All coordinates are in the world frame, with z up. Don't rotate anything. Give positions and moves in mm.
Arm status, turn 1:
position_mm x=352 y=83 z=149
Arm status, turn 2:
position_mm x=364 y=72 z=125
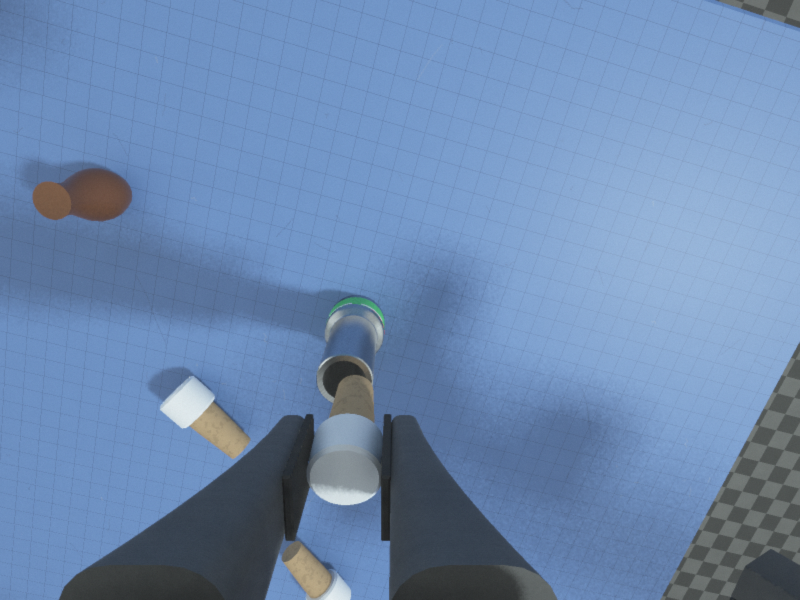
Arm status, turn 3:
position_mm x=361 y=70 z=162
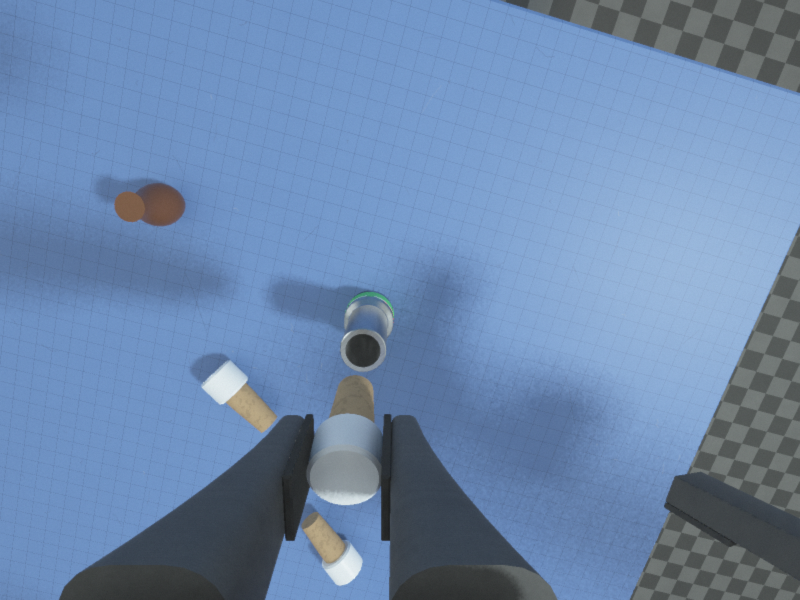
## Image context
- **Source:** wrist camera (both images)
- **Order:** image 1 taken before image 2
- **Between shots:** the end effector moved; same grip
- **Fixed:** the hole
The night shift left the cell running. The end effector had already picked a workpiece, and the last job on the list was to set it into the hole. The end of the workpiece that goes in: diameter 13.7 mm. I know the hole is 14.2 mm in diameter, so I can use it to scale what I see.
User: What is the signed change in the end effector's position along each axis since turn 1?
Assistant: x=9 y=-13 z=13
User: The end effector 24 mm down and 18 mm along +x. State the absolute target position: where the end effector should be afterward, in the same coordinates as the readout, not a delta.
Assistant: x=379 y=70 z=138
